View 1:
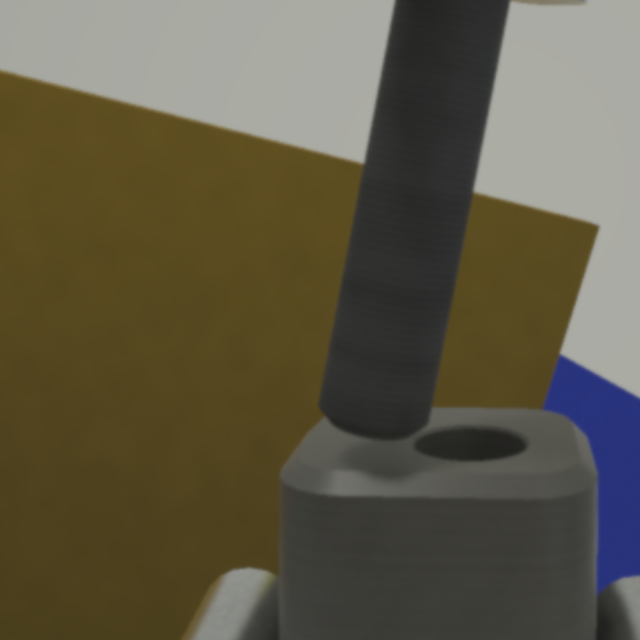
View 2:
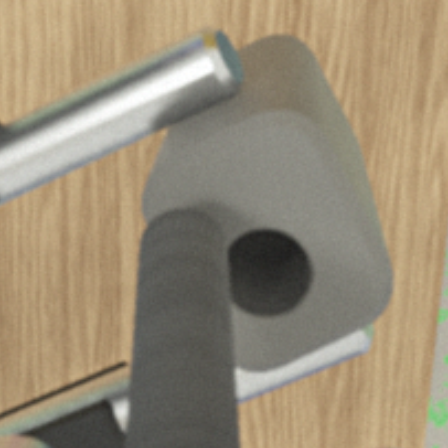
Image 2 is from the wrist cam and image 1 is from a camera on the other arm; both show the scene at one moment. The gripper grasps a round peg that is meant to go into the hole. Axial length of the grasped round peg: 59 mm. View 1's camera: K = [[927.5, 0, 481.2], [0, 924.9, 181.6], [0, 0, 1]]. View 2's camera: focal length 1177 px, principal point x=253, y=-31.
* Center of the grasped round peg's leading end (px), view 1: x=371, y=425
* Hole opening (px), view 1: x=470, y=441
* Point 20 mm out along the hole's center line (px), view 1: x=472, y=228
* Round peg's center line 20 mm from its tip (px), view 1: x=414, y=200
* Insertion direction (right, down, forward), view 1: [-0.01, 1.00, 0.03]
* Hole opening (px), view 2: x=265, y=273
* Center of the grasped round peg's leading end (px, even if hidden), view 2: x=182, y=242
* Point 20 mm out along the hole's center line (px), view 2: x=262, y=347
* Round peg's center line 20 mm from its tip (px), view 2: x=182, y=344
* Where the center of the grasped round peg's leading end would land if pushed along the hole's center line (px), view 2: x=185, y=233
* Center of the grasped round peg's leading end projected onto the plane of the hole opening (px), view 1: x=371, y=461
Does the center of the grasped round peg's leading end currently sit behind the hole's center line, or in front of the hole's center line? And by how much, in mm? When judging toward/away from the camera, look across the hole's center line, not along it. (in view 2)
3.4 mm in front
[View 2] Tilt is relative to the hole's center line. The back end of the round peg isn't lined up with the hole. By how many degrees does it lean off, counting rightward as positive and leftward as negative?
+6°
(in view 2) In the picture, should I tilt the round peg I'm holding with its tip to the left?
No
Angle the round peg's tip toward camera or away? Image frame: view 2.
away
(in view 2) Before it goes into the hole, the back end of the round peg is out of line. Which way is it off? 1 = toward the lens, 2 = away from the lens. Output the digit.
2
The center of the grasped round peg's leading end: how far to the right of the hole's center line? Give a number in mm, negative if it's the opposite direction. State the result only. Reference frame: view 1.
-8.9
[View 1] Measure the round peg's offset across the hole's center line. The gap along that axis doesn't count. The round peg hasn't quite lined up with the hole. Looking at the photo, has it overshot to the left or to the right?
It has overshot to the left.
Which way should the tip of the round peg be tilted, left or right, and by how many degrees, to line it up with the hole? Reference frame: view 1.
Right, 10 degrees
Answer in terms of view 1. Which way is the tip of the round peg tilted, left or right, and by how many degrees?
Left, 10 degrees
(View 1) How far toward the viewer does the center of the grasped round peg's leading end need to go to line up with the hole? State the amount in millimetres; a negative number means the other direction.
-5.3
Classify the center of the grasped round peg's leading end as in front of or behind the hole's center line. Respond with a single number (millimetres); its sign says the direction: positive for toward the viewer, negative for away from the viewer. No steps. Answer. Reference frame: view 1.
5.3
